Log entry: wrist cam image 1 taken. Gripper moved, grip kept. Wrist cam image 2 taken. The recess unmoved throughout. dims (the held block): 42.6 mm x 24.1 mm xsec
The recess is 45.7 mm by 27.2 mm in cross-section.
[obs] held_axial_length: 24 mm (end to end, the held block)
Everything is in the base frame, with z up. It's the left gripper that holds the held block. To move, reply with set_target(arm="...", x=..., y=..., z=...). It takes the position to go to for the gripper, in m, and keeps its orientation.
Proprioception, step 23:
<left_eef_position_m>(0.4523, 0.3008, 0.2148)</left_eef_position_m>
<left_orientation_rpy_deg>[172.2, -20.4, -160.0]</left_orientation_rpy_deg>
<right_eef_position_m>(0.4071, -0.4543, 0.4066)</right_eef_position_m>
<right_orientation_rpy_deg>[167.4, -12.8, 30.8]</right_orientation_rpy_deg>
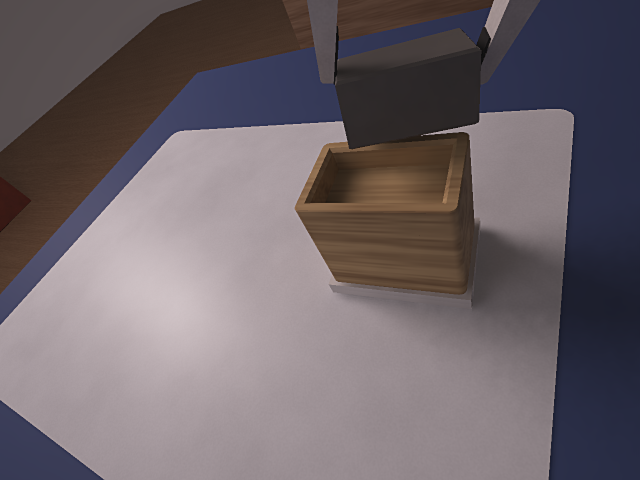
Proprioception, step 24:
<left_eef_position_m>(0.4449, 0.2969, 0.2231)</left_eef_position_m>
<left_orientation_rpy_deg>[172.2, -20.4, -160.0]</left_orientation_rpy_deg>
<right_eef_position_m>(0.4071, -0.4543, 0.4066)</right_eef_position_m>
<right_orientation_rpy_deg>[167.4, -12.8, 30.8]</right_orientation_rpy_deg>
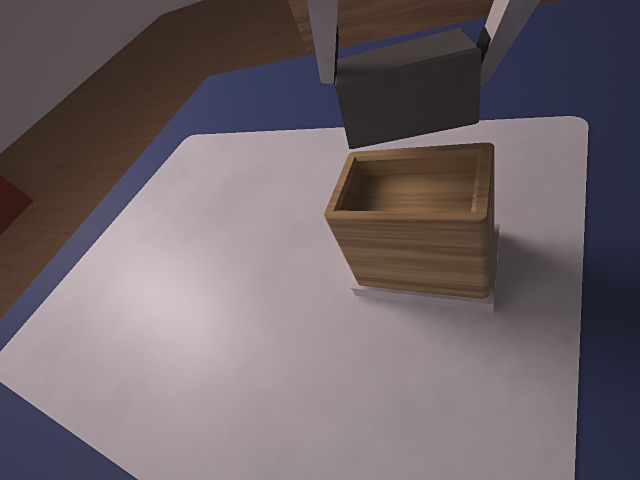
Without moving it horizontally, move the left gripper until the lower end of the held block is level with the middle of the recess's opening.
set_target(arm="left", x=0.4449, y=0.2969, z=0.2102)
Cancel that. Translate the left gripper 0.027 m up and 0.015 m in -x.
set_target(arm="left", x=0.4299, y=0.2969, z=0.2501)
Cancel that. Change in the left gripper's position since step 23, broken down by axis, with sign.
(-0.0074, -0.0039, 0.0083)
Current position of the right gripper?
(0.4071, -0.4543, 0.4066)
